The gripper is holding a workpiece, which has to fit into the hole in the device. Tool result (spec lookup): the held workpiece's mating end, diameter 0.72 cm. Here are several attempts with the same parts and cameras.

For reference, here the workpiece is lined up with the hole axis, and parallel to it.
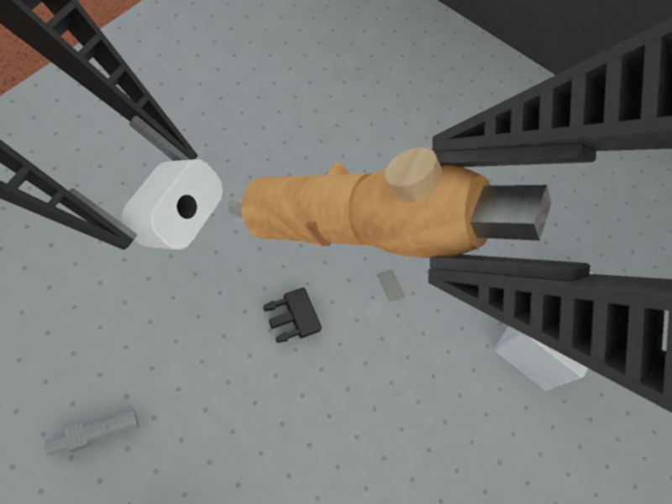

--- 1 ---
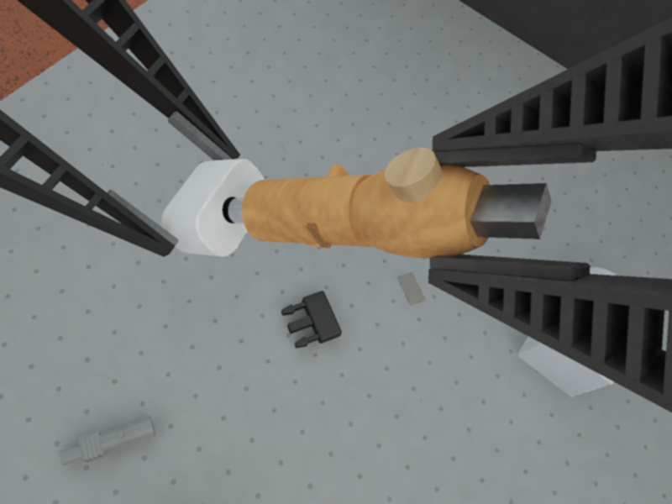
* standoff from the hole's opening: 2 mm

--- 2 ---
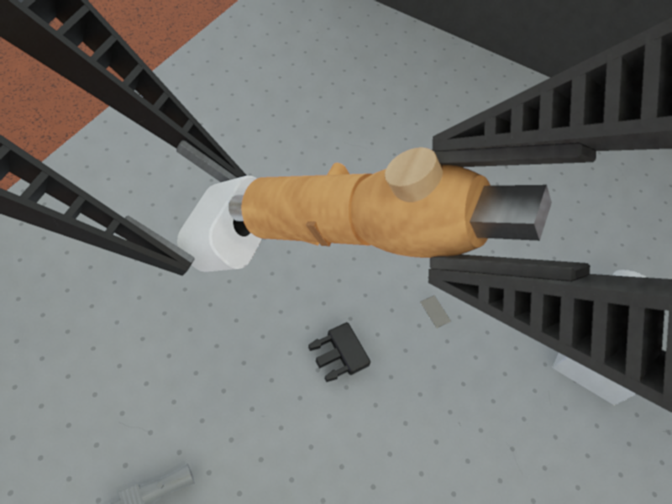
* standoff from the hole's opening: 6 mm

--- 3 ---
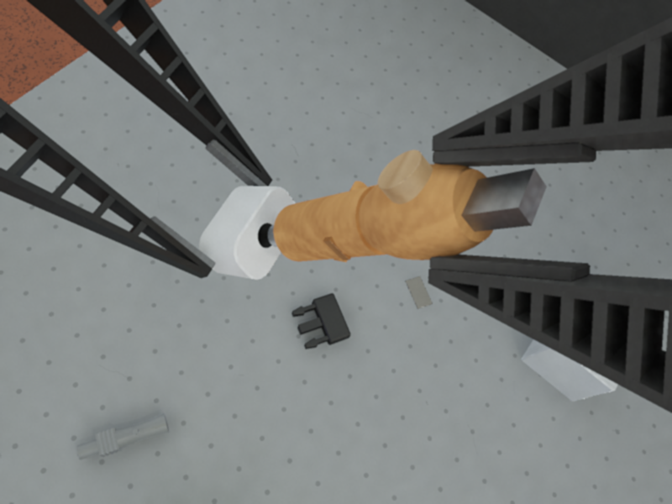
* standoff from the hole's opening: 3 mm

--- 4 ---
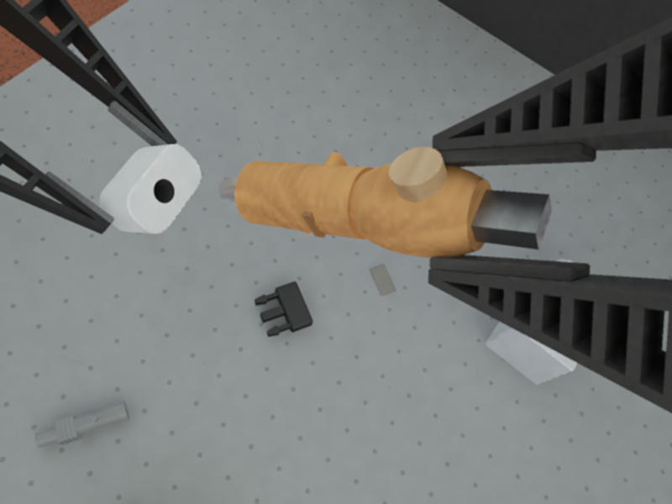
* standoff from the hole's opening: 30 mm

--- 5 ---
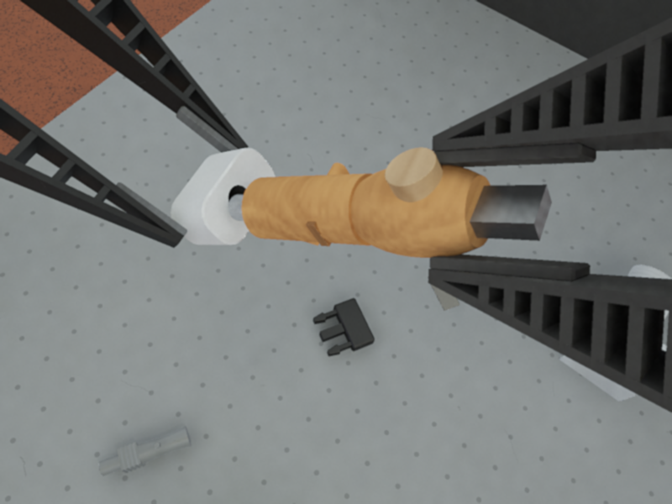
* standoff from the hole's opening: 2 mm

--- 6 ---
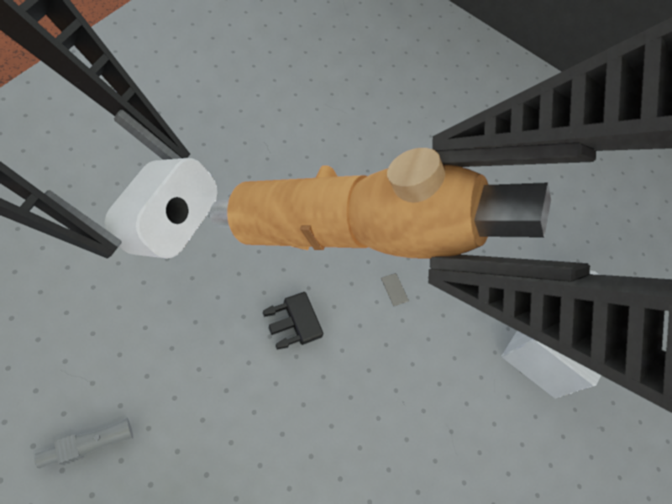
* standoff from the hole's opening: 12 mm

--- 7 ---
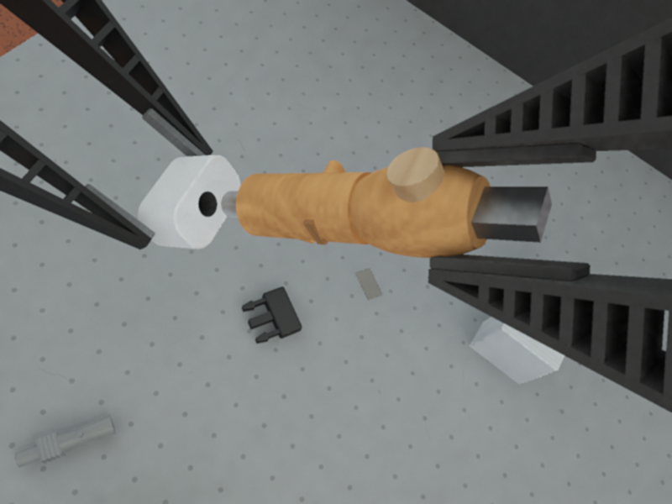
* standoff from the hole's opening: 12 mm
